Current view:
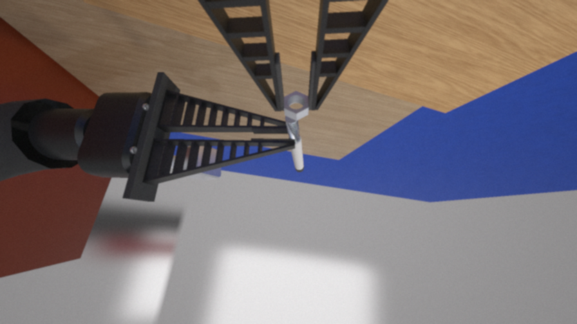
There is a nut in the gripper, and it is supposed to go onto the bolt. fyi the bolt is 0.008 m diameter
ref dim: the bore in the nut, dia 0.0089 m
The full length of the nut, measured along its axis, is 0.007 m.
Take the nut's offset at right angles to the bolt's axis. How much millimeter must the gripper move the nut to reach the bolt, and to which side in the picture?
3.5 mm to the left
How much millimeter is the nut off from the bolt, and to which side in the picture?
3.5 mm to the right
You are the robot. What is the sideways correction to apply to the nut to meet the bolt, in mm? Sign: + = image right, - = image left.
-3.5 mm
